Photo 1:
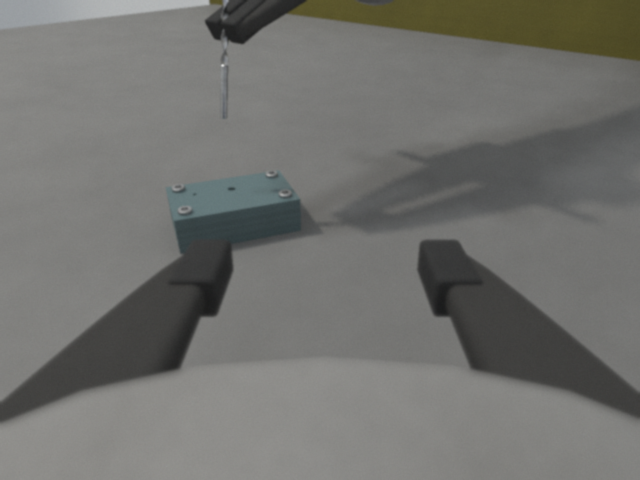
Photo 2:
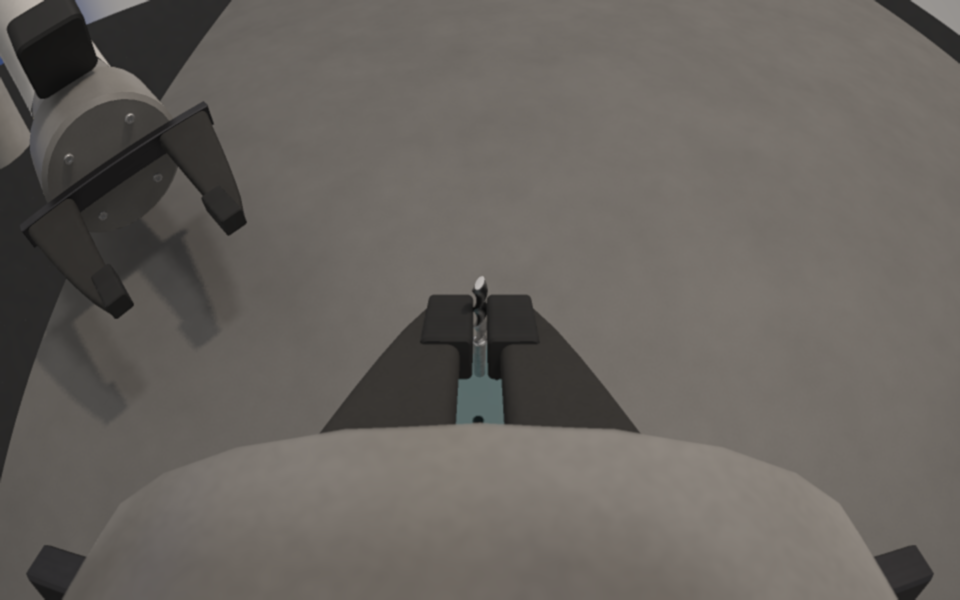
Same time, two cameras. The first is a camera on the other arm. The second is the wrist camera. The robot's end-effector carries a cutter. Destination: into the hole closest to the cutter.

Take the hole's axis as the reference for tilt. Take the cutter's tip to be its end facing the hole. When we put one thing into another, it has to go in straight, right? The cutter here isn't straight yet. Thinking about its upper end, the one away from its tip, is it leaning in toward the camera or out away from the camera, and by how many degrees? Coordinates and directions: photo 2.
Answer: In toward the camera, 10.2 degrees.
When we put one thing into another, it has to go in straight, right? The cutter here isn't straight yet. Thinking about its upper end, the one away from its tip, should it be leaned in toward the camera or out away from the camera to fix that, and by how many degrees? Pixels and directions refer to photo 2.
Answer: Out away from the camera, 10.2 degrees.
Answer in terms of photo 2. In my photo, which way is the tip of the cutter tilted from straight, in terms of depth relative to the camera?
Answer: Away from the camera
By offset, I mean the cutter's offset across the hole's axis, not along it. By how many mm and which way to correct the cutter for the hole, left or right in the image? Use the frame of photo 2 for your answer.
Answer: 2 mm left
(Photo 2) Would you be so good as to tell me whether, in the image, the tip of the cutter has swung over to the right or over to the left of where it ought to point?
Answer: It has swung 1.7° over to the left.
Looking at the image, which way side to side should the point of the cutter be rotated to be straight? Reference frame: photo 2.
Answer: Right
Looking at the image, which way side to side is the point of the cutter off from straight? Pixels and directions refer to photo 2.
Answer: Left
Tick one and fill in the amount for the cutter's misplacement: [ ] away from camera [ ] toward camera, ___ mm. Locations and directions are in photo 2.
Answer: Toward camera, 1 mm
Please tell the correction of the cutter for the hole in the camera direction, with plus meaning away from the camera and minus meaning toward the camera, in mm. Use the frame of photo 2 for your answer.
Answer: +1 mm
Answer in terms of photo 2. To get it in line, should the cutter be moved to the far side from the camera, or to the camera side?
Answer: To the far side from the camera, 1 mm.
